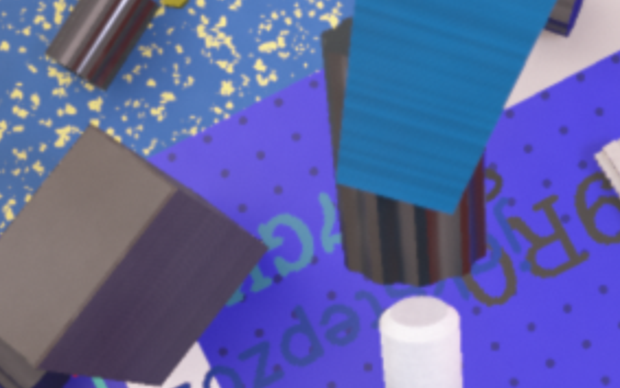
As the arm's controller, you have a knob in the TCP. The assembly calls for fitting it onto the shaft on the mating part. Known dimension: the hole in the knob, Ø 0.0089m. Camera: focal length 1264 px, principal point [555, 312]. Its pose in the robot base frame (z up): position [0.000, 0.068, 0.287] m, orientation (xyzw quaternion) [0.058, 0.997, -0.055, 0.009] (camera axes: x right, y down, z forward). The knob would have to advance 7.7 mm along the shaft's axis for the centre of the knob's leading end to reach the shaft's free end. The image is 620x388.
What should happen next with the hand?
It's lined up and straight, so slide it straight on.

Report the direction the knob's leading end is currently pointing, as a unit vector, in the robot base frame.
[0.11, 0.78, -0.62]

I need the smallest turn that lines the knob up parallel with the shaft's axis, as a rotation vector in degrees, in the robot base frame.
[0, 0, 0]

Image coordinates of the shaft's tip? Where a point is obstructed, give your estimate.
[418, 311]

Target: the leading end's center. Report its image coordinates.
[414, 250]

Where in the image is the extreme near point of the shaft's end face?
[420, 327]

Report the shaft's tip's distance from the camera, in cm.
13.8 cm

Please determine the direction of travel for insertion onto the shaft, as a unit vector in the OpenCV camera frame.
[0.00, 0.85, 0.53]

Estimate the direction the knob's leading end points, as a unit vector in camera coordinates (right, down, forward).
[0.00, 0.85, 0.53]

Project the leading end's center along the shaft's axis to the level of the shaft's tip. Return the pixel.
[418, 311]
